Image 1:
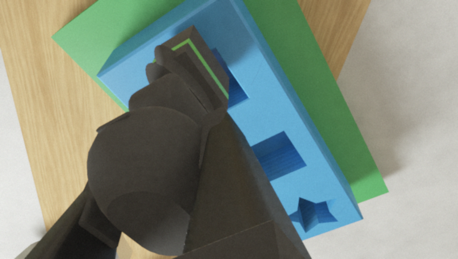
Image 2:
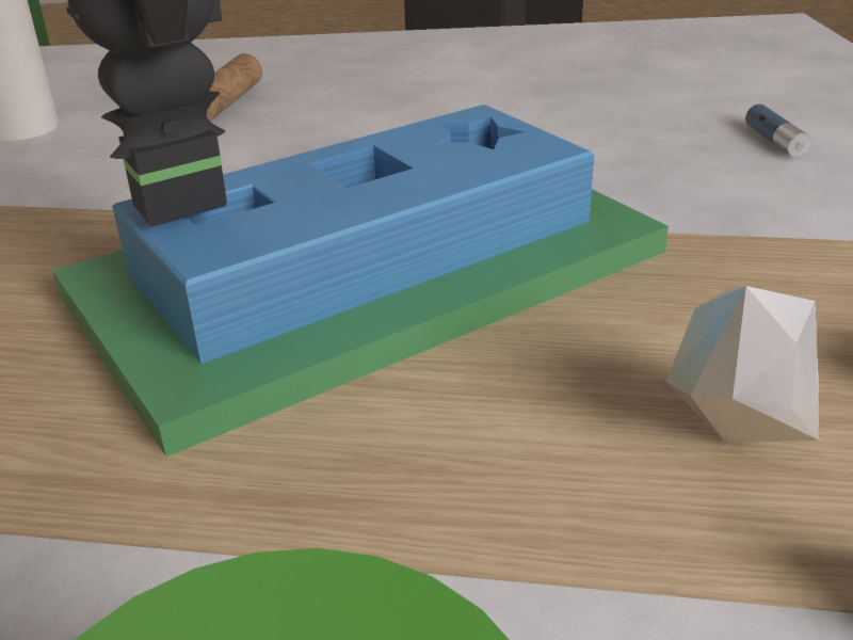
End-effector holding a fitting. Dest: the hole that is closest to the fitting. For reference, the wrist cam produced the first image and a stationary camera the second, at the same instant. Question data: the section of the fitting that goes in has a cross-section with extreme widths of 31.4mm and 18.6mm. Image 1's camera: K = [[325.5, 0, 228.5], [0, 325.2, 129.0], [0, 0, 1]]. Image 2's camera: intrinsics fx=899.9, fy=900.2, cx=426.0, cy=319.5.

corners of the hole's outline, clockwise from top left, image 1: [180, 69], [214, 48], [248, 98], [217, 115]
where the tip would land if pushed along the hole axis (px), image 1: [196, 57]
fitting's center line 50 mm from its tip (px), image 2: [158, 83]
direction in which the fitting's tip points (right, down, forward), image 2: [0.01, 0.82, 0.57]
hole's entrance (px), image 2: [225, 204]
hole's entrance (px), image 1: [215, 84]
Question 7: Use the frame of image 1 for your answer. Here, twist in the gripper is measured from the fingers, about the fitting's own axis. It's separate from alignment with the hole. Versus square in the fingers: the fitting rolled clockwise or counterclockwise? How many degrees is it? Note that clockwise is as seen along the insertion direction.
0 deg
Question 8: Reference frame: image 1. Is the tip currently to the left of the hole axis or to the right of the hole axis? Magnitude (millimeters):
left, 11 mm
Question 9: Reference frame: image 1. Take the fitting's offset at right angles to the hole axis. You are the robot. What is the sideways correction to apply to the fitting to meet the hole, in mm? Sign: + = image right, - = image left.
+11 mm
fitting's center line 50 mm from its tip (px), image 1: [182, 121]
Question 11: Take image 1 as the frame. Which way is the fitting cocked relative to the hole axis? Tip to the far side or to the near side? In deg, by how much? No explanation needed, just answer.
near side, 1 deg
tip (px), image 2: [180, 207]
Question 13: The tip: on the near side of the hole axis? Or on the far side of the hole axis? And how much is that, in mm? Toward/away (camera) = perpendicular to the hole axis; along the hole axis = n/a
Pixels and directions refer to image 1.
near side, 14 mm
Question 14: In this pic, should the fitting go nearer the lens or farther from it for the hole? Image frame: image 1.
Farther
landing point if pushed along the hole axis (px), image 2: [182, 215]
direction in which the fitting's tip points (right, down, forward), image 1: [0.02, -0.62, 0.79]
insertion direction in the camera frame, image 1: [-0.01, -0.60, 0.80]
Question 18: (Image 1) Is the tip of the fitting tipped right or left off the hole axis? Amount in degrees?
right, 2 deg
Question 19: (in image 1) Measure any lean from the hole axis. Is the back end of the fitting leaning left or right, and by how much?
Left, 2°
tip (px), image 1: [196, 60]
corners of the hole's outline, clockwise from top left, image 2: [176, 206], [252, 185], [274, 202], [195, 224]
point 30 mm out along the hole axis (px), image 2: [213, 133]
